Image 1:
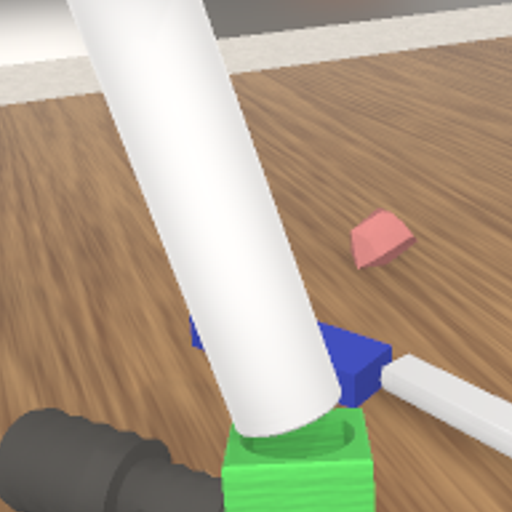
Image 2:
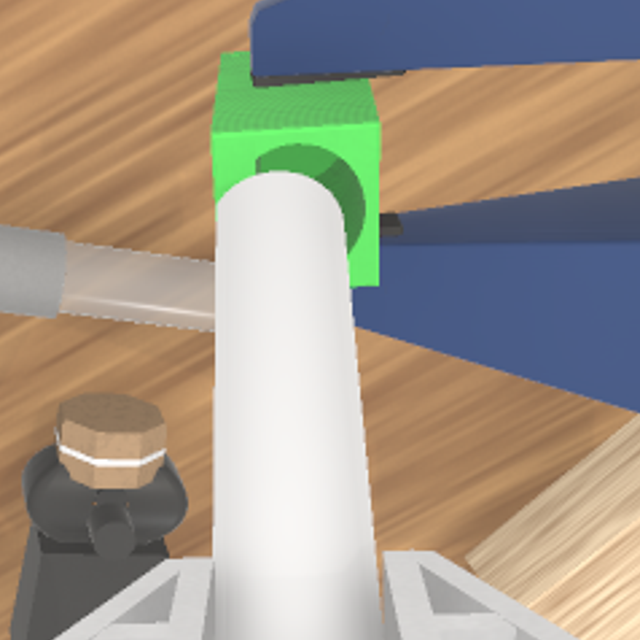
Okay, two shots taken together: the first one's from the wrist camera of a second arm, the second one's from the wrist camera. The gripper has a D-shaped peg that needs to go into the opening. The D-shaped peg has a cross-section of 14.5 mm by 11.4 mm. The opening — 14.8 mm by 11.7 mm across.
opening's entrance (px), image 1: (297, 434)
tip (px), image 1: (289, 411)
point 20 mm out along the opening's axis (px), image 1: (287, 281)
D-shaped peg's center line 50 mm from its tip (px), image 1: (145, 27)
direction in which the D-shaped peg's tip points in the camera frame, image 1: [0.34, 0.91, 0.23]
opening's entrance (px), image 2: (297, 212)
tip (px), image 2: (276, 229)
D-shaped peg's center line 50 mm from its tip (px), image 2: (290, 578)
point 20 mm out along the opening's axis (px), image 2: (300, 279)
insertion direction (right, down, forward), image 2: [0.07, -0.55, 0.83]
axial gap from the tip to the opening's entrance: 2 mm
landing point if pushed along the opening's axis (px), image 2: (276, 222)
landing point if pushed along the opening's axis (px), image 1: (290, 428)

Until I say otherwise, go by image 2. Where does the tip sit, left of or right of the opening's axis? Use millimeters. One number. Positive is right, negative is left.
-2

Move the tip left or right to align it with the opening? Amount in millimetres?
right, 2 mm

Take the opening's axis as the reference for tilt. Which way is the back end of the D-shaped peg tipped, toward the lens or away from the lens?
Away from the lens

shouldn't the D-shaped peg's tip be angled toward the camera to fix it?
no

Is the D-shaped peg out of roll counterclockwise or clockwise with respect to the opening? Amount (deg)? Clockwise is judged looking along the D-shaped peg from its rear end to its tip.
counterclockwise, 25 degrees

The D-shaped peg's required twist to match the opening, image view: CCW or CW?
CW
